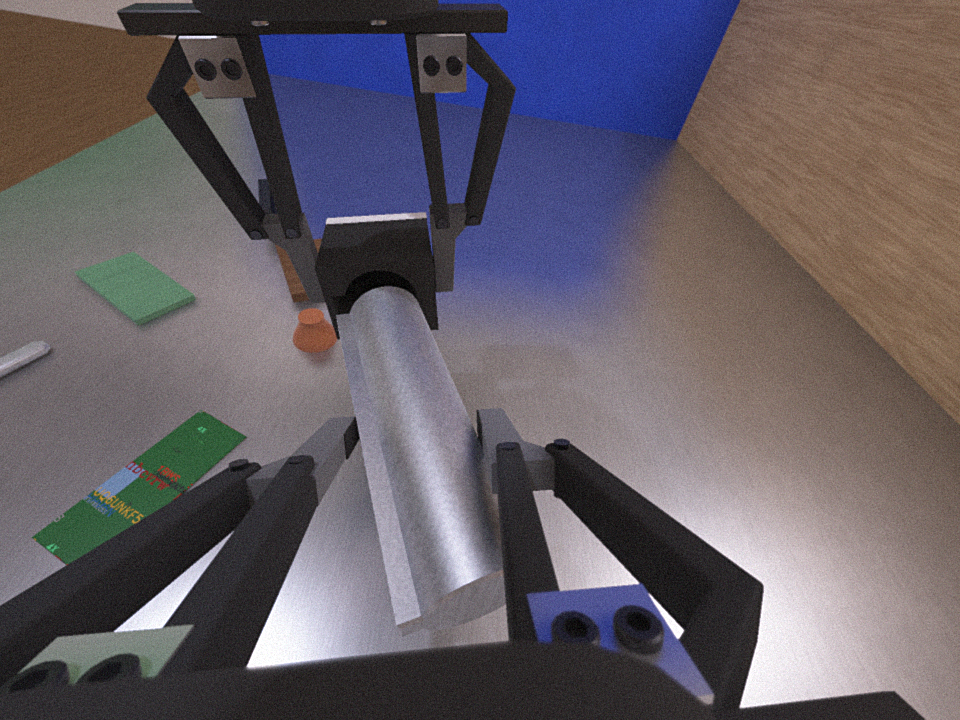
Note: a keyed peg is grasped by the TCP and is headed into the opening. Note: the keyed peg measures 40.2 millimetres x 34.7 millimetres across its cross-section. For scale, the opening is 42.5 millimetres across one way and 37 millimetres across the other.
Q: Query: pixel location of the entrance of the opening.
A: (382, 301)

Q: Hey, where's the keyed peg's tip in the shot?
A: (385, 315)

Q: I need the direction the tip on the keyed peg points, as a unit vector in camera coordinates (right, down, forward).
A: [-0.35, -0.66, 0.66]

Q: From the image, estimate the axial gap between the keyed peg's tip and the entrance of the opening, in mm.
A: 13 mm

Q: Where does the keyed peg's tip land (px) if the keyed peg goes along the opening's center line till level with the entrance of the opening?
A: (385, 300)

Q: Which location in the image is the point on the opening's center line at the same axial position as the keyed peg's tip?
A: (381, 316)

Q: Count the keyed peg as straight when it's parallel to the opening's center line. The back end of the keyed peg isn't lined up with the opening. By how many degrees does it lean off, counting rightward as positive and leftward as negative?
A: +11°

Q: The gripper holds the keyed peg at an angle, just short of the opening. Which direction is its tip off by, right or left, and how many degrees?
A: Left, 11 degrees

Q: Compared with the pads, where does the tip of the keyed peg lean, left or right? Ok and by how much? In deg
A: Left, 16 deg

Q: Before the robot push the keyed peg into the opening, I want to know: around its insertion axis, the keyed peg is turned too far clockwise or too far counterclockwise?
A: Too far clockwise

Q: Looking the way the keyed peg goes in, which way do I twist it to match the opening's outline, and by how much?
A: Counterclockwise, 6°

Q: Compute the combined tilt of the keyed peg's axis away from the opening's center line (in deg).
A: 11 deg
